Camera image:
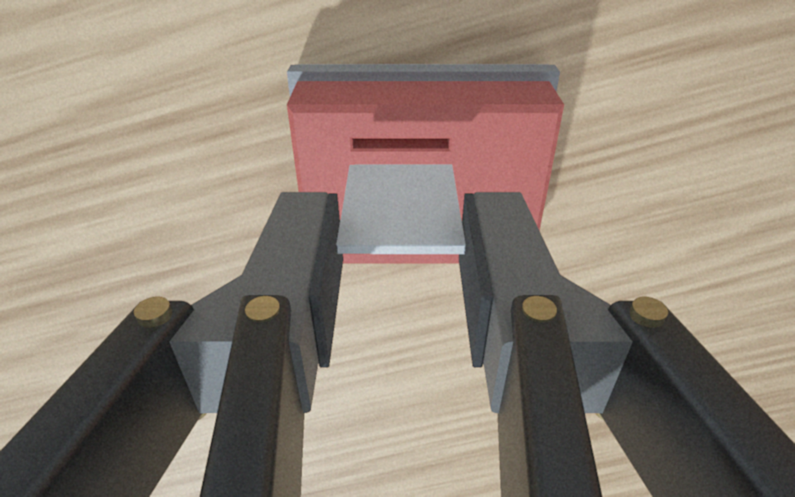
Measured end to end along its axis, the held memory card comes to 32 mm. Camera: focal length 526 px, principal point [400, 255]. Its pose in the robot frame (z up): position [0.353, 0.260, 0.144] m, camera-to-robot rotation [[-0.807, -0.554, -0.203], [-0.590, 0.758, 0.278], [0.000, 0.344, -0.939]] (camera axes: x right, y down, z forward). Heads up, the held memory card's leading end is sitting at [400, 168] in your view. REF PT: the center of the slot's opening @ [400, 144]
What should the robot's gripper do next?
It's lined up and straight, so slide it straight in.

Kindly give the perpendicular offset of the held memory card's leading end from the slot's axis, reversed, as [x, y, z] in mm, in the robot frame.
[0.0, 0.0, 0.0]

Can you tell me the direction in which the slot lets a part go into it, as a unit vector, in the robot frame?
[0.18, -0.24, -0.95]

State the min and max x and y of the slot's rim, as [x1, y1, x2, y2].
[351, 139, 449, 149]

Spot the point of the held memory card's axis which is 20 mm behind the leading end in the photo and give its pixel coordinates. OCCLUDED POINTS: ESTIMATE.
[400, 214]

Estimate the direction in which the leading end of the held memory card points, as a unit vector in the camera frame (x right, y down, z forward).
[0.00, -0.61, 0.79]

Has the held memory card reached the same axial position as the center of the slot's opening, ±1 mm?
No

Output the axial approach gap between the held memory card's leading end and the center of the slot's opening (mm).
13

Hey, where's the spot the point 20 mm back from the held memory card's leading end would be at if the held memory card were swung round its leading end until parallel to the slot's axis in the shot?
[400, 214]

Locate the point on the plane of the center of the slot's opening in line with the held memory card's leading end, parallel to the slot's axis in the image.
[400, 144]
